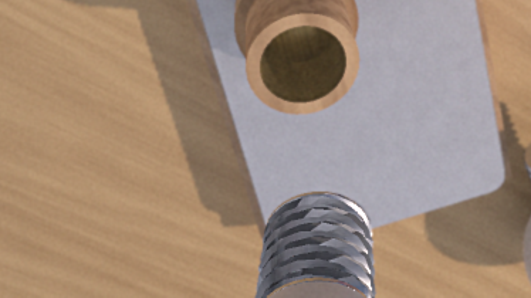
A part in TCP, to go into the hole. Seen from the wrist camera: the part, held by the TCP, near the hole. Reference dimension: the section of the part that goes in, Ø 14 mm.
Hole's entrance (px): (303, 64)
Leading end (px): (318, 230)
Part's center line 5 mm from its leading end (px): (317, 262)
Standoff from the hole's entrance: 34.5 mm
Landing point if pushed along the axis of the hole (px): (299, 88)
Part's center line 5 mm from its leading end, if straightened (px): (321, 259)
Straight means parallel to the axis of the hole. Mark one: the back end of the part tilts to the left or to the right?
left
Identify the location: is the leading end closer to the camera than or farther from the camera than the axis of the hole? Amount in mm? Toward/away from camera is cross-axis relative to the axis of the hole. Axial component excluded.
4.2 mm farther
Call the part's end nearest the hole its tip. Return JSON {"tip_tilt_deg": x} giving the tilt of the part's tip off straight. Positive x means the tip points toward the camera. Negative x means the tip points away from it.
{"tip_tilt_deg": 4}
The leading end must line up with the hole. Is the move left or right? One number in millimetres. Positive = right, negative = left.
+1.2
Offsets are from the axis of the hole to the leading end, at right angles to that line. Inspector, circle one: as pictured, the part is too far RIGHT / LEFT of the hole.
Left
